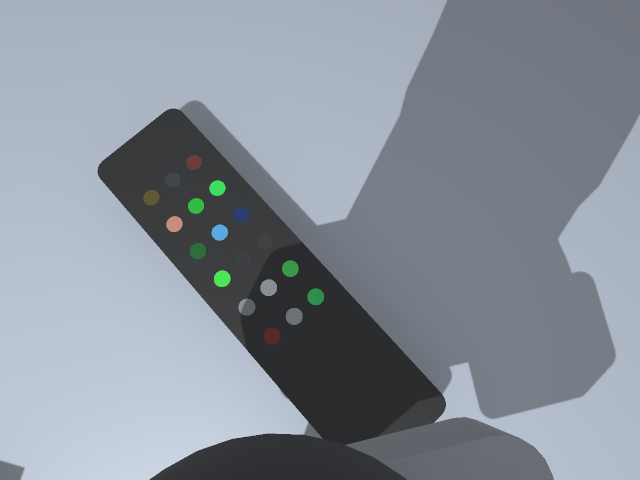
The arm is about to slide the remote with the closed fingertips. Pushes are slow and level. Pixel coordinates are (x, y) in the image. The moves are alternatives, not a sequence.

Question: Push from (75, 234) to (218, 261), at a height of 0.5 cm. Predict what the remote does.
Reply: It slides, and turns clockwise by about 15° (seen from above).

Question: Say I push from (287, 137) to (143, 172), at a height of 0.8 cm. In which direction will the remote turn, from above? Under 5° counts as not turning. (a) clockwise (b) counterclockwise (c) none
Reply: b

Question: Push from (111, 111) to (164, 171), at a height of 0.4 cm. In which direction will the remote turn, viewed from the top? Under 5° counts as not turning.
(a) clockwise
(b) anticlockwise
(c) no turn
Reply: c

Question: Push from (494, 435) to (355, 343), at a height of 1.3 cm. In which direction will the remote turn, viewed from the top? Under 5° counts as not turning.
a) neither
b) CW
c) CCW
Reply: a

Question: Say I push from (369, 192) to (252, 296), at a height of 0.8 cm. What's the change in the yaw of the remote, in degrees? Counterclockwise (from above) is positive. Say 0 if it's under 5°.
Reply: 0

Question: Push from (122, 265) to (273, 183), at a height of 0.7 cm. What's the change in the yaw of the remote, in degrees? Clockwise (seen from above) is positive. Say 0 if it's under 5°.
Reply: 36

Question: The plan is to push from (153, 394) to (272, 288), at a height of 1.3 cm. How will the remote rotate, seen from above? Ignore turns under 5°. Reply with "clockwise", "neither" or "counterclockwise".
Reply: counterclockwise

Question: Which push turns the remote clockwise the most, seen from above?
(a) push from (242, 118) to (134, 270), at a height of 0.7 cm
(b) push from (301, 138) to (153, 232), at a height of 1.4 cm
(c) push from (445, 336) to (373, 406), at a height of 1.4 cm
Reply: (c)

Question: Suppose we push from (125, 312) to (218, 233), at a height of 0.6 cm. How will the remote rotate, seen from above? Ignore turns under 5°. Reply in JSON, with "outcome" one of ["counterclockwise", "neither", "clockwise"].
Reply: {"outcome": "clockwise"}

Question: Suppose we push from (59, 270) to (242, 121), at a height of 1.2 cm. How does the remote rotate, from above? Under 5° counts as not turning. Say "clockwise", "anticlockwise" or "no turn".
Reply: clockwise

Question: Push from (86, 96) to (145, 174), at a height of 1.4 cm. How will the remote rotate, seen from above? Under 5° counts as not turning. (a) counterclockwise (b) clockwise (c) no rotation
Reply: c

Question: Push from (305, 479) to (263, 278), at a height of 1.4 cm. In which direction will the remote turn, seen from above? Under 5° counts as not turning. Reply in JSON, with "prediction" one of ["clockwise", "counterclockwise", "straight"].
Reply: {"prediction": "counterclockwise"}

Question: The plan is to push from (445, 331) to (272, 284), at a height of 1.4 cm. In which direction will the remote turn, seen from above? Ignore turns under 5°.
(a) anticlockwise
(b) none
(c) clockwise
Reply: c
